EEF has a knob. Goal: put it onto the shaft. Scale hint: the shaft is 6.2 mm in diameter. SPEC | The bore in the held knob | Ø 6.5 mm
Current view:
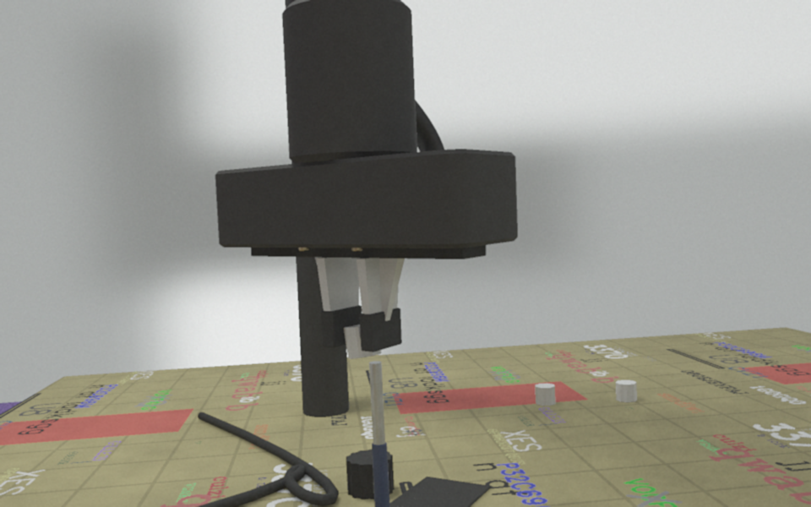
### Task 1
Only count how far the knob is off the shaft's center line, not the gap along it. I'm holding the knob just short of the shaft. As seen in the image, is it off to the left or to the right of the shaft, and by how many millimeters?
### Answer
To the left, 4.9 mm
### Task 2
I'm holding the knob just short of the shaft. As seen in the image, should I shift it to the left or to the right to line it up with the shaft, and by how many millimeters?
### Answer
To the right, 4.9 mm
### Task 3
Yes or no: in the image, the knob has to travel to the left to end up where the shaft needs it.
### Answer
No
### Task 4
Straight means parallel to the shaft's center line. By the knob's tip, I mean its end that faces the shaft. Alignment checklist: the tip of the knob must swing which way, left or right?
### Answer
left
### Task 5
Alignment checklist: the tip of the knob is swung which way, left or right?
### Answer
right
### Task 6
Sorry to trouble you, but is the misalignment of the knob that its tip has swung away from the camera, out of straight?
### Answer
No
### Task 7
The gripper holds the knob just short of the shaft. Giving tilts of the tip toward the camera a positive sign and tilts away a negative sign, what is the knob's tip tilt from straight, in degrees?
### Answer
+5.3°
